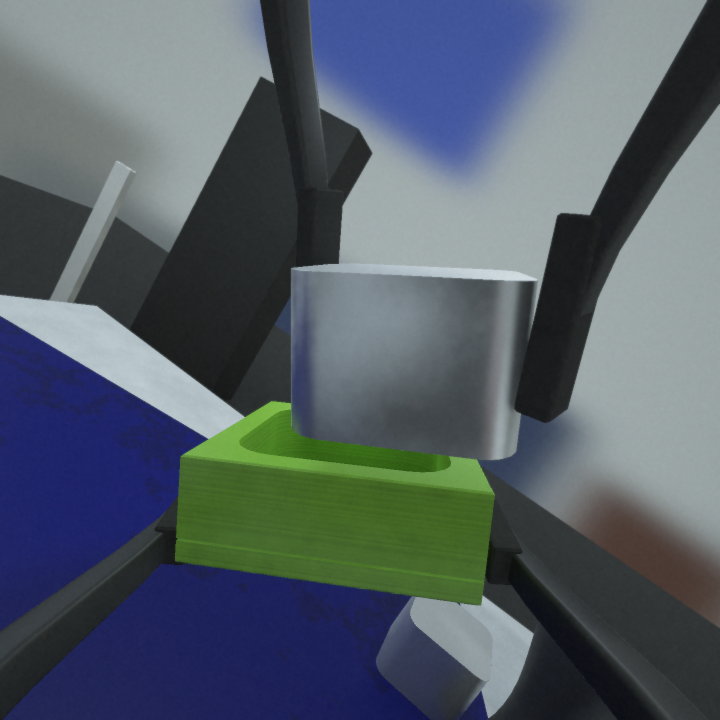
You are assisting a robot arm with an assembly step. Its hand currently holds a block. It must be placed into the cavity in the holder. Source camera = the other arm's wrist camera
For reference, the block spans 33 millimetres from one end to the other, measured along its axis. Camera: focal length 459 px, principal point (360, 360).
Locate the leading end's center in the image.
(407, 409)
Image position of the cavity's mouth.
(351, 434)
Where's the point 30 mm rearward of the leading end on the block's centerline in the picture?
(416, 282)
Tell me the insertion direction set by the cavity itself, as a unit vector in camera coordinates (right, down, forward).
[-0.09, 0.99, 0.10]
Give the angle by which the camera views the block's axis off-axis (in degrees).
70°
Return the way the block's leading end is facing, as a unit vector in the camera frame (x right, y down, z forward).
[-0.04, 0.97, 0.24]
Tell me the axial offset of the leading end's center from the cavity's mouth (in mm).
11.2 mm
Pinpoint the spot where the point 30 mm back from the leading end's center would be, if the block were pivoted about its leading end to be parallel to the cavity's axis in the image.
(420, 282)
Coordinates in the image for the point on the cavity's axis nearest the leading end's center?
(355, 393)
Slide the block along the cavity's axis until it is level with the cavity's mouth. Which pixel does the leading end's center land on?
(403, 455)
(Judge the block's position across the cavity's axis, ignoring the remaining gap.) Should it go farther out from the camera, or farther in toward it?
Farther out from the camera, 14.6 mm.
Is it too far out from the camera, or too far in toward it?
Too far in toward the camera, 14.6 mm.
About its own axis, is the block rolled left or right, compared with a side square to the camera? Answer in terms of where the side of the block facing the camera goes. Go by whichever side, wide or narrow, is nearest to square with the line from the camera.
left
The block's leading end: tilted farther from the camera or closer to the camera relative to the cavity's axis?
farther
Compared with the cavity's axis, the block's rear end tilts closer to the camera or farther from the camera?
closer
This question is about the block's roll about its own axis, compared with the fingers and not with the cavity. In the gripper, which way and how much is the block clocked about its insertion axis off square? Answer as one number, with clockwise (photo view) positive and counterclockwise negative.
-31°
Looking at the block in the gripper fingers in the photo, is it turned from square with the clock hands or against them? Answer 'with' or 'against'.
against
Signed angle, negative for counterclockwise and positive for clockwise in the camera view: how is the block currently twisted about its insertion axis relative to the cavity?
6°
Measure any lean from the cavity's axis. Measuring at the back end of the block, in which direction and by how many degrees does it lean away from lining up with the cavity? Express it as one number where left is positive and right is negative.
+2°
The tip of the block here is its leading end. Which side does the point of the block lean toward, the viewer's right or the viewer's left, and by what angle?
The viewer's right, 2°
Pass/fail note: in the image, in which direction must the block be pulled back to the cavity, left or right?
Left
